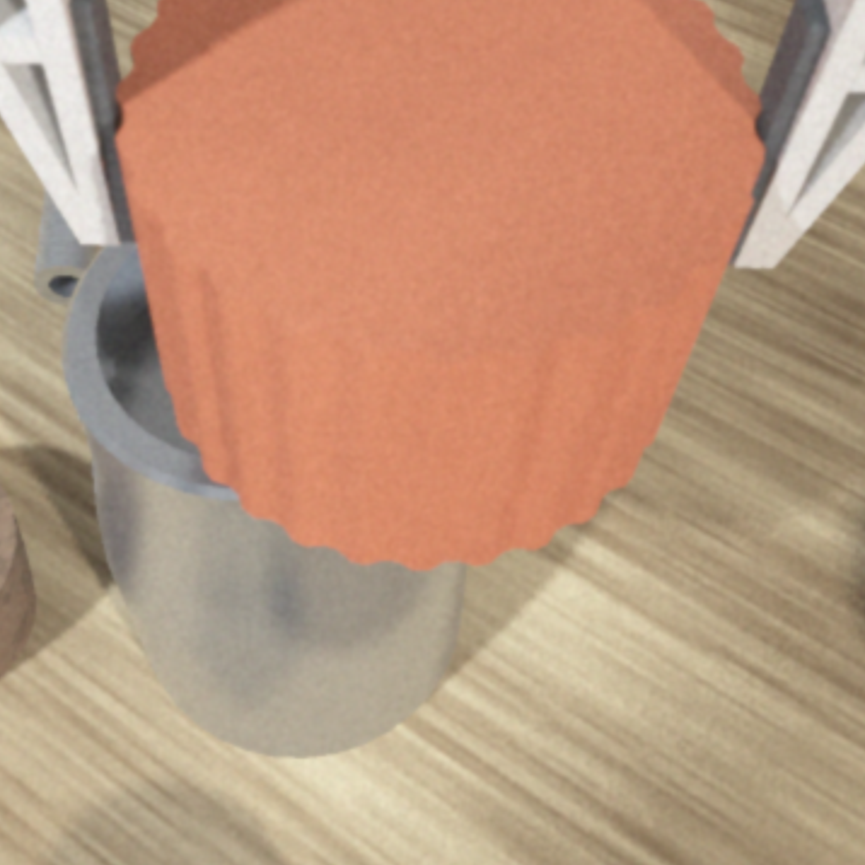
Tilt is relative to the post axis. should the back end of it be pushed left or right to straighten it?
left

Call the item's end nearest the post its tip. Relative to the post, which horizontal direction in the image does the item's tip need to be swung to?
Right

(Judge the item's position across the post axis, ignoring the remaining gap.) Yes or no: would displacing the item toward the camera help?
No

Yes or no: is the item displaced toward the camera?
Yes

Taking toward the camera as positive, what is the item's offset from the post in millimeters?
9.0 mm

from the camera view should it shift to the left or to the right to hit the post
to the left

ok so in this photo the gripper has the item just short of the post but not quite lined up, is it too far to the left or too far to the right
too far to the right

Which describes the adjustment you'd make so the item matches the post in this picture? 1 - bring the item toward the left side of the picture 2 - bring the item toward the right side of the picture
1
